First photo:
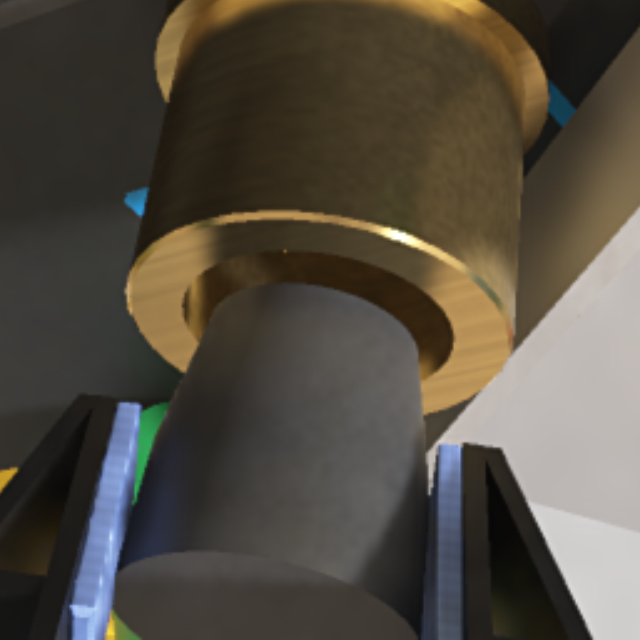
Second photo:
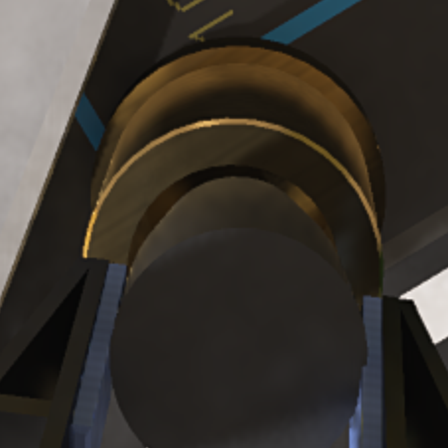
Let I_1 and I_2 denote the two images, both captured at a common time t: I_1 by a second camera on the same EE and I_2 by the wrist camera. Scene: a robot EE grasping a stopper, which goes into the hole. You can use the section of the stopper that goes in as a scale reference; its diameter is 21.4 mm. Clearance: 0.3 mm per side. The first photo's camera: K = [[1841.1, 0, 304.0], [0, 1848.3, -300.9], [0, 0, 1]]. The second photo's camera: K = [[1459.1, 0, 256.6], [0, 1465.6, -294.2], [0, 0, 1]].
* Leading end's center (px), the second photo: [235, 258]
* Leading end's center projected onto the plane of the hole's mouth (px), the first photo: [314, 335]
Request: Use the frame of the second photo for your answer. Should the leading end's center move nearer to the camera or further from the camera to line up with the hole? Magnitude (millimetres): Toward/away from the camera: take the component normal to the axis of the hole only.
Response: Further, 1 mm
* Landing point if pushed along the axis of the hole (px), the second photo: [235, 256]
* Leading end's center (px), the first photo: [313, 341]
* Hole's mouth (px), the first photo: [317, 326]
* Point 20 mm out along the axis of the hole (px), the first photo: [282, 582]
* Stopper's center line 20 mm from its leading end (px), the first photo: [268, 595]
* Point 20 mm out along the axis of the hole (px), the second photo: [226, 359]
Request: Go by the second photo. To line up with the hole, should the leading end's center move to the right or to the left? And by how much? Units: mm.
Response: 0 mm
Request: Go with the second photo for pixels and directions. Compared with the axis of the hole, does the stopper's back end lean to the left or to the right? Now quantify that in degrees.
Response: Right, 2°
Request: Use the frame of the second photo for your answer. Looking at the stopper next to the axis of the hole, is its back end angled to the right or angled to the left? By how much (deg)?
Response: Right, 2°
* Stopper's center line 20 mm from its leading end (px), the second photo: [238, 346]
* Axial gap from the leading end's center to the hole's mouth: 0 mm
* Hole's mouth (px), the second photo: [232, 271]
